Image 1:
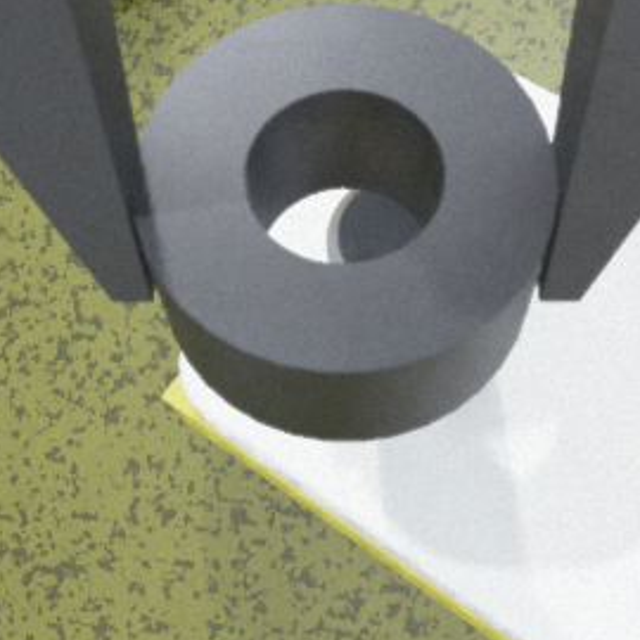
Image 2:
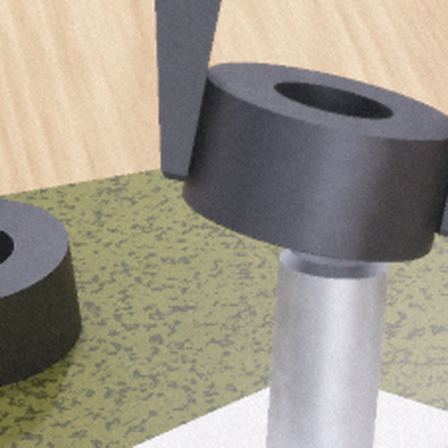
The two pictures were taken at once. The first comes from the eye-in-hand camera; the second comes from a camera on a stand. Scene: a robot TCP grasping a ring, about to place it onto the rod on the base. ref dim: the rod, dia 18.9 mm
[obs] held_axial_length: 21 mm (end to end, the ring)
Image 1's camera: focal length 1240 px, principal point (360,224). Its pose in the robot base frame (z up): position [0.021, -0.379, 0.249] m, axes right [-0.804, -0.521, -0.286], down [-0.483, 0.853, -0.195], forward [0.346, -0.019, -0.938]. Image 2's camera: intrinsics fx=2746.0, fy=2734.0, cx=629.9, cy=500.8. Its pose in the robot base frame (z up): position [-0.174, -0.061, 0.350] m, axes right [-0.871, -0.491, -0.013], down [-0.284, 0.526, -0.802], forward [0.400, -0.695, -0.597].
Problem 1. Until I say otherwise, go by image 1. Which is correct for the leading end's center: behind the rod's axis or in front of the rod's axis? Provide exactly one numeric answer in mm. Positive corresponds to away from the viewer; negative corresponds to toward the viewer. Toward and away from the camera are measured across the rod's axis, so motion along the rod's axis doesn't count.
-5
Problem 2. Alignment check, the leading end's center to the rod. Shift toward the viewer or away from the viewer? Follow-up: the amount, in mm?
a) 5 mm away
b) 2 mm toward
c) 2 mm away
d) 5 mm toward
a
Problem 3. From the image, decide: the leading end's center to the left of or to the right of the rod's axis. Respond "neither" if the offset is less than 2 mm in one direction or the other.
left
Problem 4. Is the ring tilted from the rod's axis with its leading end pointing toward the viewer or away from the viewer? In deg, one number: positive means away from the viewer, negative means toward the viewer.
-1
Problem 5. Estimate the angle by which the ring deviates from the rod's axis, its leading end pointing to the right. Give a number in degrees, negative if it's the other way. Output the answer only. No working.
-9
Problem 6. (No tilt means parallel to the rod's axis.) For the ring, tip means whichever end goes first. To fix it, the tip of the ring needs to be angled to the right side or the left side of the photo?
It needs to be angled to the right side.
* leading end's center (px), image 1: (346,265)
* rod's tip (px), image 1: (399,231)
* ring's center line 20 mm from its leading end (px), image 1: (344,177)
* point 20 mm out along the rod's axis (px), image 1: (379,155)
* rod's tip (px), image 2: (335,251)
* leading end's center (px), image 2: (307,220)
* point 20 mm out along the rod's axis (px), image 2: (344,138)
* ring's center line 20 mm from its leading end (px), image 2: (332,105)
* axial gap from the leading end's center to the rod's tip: 7 mm
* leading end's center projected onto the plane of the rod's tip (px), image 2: (304,262)
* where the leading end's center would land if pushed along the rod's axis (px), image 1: (356,289)
